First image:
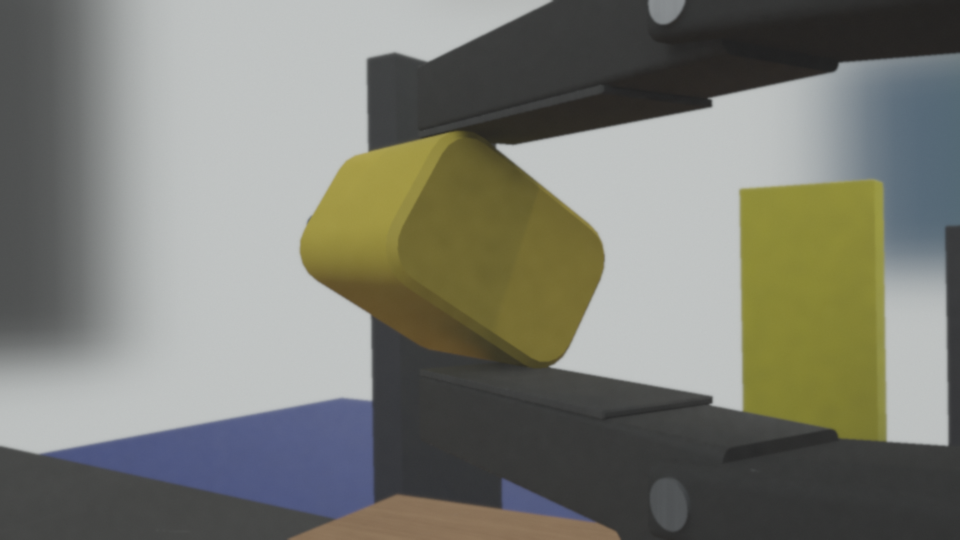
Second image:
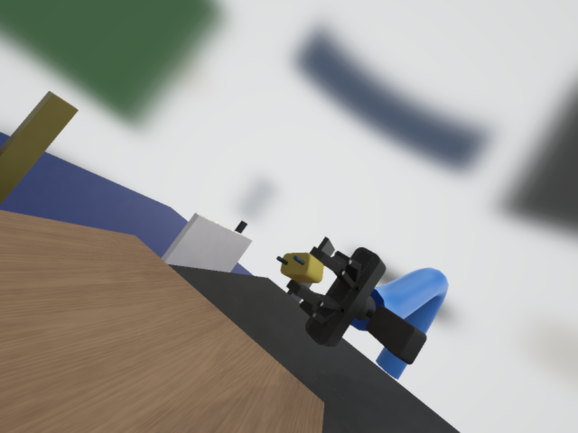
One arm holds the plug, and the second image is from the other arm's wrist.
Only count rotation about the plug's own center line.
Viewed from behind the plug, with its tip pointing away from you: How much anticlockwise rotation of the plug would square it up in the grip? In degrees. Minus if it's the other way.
+31.6

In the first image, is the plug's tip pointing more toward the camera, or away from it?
Away
